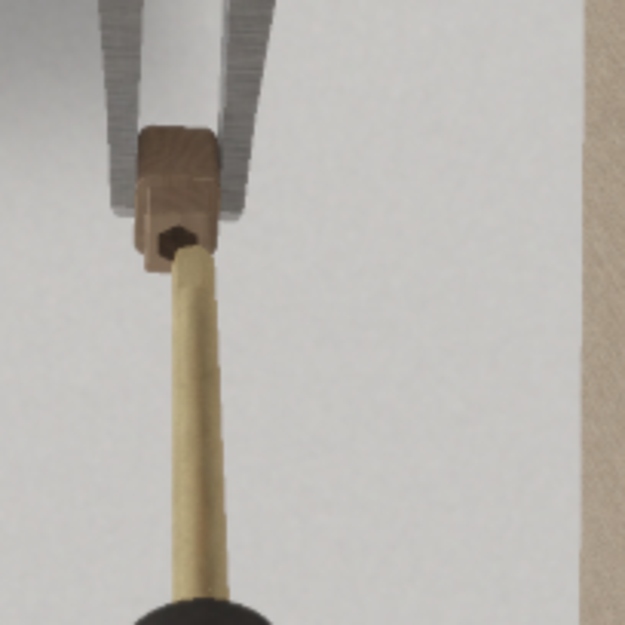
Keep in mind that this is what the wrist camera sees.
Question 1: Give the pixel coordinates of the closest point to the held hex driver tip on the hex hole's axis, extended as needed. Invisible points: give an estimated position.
[177, 260]
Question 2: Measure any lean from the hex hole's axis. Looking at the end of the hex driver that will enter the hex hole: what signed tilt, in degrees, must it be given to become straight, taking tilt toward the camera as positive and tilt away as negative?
-4°
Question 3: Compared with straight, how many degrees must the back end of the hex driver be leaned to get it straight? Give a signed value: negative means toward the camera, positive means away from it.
-4°
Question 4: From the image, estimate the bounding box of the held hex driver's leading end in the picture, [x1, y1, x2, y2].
[172, 243, 214, 278]
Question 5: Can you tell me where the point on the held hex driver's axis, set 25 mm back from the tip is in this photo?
[195, 377]
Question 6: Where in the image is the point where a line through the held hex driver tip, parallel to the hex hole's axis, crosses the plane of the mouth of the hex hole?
[192, 245]
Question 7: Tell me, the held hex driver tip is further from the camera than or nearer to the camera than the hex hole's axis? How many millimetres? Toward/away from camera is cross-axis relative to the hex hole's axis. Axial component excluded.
0 mm
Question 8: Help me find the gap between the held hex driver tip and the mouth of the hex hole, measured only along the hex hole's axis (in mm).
4
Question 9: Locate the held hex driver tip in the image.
[193, 261]
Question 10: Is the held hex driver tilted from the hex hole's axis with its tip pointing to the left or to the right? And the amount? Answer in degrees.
0 degrees
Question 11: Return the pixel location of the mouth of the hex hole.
[177, 244]
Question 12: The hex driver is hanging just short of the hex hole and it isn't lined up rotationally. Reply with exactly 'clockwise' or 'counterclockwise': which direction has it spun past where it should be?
clockwise
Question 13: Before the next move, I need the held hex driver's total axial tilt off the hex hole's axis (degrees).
4
